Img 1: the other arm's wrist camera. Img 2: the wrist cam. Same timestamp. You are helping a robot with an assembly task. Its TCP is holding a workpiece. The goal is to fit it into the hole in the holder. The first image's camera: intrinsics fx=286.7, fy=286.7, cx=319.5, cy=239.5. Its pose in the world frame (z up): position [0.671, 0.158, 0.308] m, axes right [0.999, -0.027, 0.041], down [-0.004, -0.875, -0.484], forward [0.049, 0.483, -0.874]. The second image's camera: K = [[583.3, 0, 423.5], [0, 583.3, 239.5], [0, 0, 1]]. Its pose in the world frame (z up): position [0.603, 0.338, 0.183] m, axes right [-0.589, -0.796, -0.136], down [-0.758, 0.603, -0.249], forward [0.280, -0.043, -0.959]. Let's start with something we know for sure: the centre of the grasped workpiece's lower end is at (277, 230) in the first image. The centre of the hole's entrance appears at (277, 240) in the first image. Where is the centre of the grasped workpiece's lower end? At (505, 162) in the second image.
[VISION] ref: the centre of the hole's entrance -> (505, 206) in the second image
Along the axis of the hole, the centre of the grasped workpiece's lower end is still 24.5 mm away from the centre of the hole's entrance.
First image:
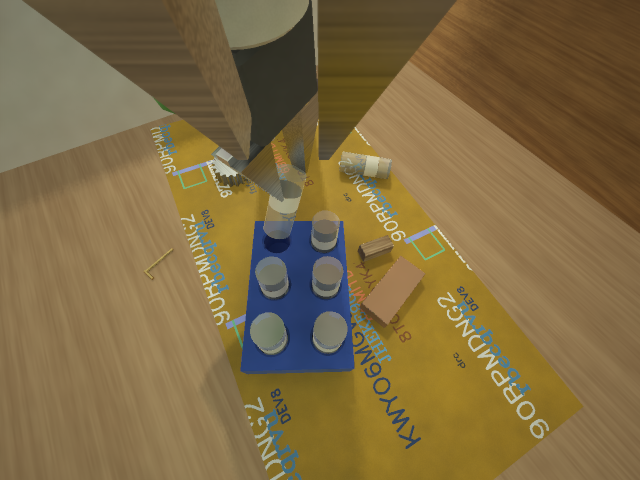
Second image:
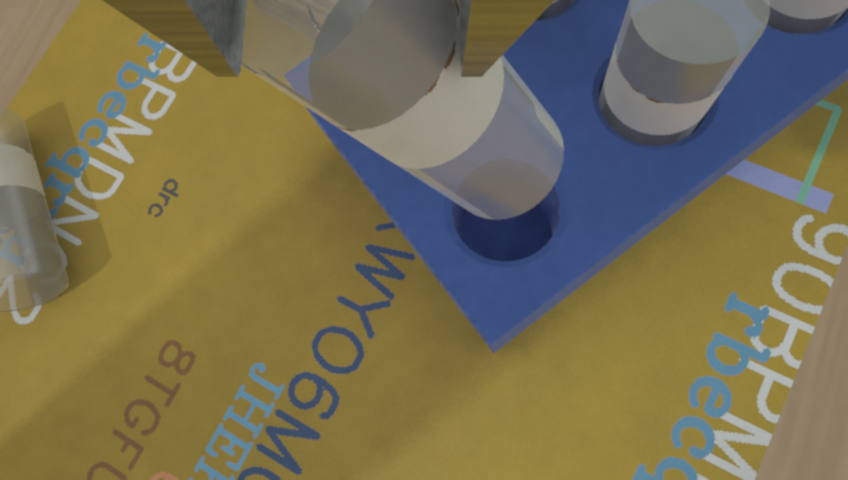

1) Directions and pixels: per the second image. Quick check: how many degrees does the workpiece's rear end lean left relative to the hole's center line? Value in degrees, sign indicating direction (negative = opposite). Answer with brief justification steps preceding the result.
Bottom at (505, 162)
50 mm back along its center line: (379, 48)
If it were straight, that would be at (504, 30)
The difference has a component of 128.1 px left
At about 6.72 px/mm, that's 128.1 / 6.72 = 19.1 mm
Its rear end leans asin(19.1 / 50) = 22° that way, so its bottom points right
Answer: +22
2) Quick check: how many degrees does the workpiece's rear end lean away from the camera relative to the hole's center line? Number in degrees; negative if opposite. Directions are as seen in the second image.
+1
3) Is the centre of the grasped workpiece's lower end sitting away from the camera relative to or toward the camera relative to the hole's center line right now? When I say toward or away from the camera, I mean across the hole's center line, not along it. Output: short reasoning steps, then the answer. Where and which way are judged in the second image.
The second image: bottom at (505, 162), hole at (505, 206)
The first image: bottom at (277, 230), hole at (277, 240)
Let g be the gap along the axis, d the offset away from the second image's camera, and s the offset to the right in the second image
s ≈ 0.1 mm
In the second image it looks 10.0 mm out along the axis: 0.3 g + 0.95 d = 10.0
In the first image it looks 10.1 mm out along the axis: 0.49 g - 0.67 d - 0.56 s = 10.1
Solving: g = 24.5 mm, d = 2.8 mm
Answer: Away
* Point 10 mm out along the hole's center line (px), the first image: (276, 235)
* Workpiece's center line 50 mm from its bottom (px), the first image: (286, 189)
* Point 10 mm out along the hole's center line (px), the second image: (505, 194)
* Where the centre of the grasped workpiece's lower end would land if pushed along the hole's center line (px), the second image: (505, 197)
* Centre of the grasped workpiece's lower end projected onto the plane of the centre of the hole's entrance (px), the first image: (279, 241)
